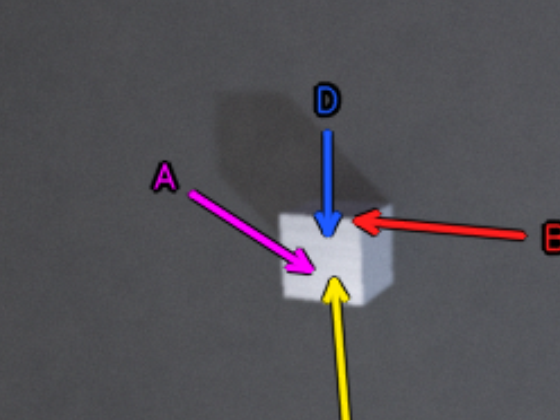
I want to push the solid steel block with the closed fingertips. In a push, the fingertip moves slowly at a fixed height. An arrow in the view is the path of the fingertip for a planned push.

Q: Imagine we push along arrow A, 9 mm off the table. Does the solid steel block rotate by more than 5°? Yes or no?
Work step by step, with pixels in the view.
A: The push goes from [192, 194] to [309, 269].
In the view, it goes mostly right.
The center of mass is at [337, 249].
The push's line passes below the center of mass.
Pushing right, below the center of mass, turns it counterclockwise.
Answer: Yes
